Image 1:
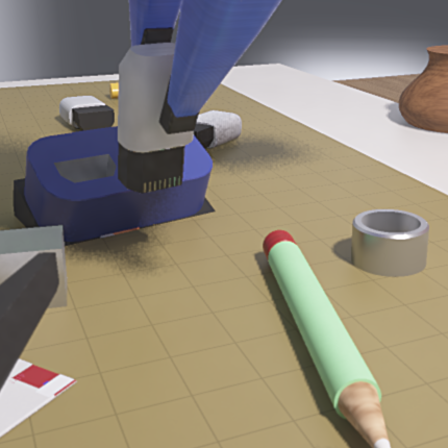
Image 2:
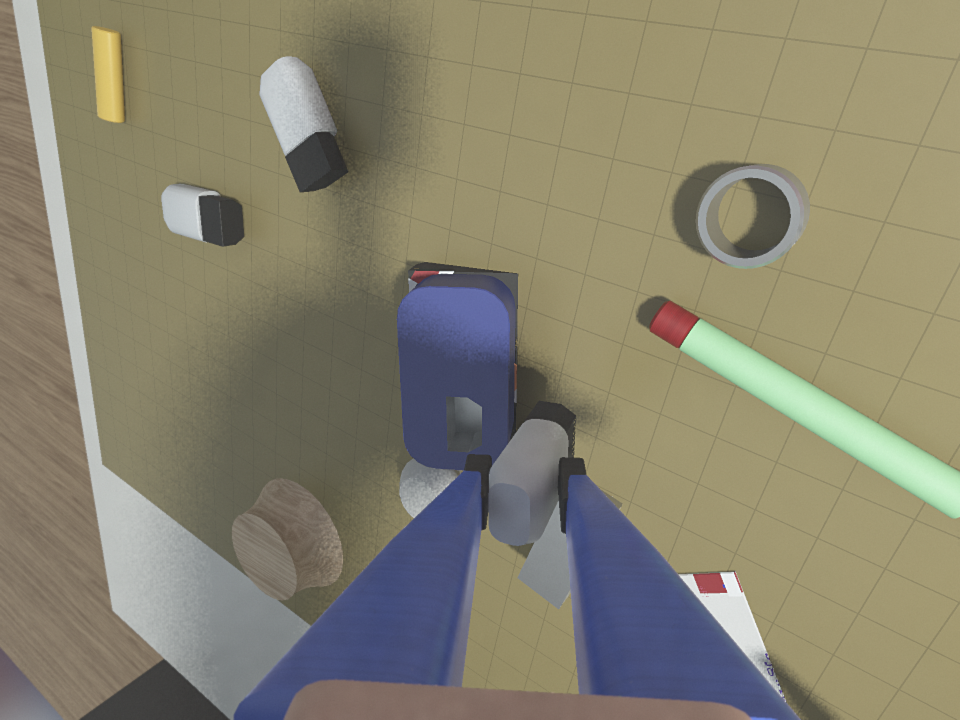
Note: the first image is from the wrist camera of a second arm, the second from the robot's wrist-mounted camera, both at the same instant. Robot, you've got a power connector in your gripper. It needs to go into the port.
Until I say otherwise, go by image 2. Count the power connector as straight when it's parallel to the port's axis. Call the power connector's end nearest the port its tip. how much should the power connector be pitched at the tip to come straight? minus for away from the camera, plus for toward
-3°
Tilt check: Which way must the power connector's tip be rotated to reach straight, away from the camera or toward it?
The tip must be rotated 3° away from the camera.
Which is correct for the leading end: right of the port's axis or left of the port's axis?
right
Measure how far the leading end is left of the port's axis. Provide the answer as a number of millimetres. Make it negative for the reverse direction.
-32.2
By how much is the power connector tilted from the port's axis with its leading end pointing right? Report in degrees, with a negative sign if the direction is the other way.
13
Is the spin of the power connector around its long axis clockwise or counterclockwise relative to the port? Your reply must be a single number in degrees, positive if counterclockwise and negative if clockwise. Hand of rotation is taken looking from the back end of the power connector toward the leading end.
0
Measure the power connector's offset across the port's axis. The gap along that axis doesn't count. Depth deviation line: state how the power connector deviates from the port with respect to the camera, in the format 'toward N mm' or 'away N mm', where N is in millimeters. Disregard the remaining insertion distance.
toward 15.7 mm
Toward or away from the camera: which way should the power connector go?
Away from the camera
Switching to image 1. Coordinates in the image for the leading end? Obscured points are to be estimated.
(154, 181)
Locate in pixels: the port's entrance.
(87, 168)
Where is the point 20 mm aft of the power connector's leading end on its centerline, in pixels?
(156, 130)
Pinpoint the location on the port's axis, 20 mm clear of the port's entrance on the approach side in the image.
(92, 127)
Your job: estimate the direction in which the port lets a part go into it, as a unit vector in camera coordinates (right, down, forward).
[-0.24, 0.76, 0.60]
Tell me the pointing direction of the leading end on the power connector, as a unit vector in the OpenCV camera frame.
[-0.11, 0.88, 0.46]
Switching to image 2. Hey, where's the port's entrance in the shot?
(464, 425)
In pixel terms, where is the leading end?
(556, 433)
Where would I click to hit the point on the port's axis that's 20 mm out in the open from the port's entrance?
(454, 450)
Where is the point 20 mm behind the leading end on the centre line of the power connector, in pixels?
(539, 462)
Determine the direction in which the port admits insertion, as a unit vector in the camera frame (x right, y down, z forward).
[0.14, -0.34, 0.93]
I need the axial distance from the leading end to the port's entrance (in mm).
19.9
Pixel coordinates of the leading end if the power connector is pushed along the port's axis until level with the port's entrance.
(558, 408)
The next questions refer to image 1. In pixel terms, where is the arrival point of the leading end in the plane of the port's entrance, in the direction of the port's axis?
(146, 222)
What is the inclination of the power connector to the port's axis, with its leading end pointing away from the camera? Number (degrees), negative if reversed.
-11
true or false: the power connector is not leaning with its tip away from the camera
true
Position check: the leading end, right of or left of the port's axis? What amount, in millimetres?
24.5 mm right
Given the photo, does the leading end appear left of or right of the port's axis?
right
